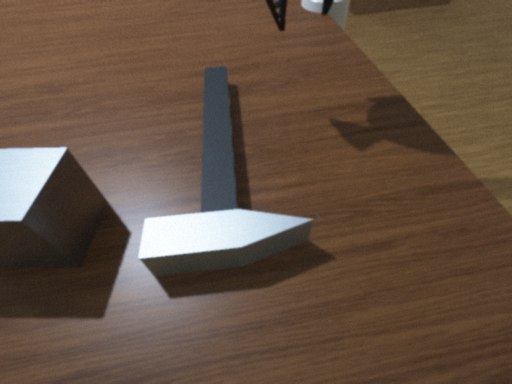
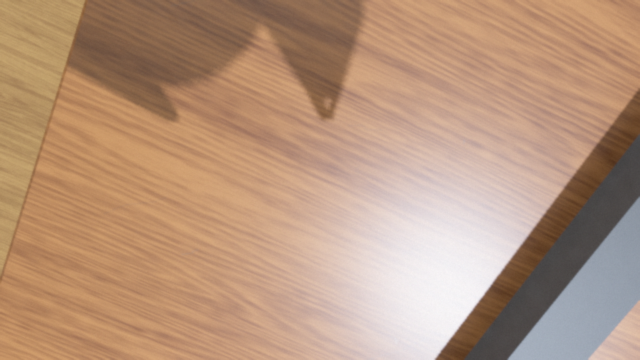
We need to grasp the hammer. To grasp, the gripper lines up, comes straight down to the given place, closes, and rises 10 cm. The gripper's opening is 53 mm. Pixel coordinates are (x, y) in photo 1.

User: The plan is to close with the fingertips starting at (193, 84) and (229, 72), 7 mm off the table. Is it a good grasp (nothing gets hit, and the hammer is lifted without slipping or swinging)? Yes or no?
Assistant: No
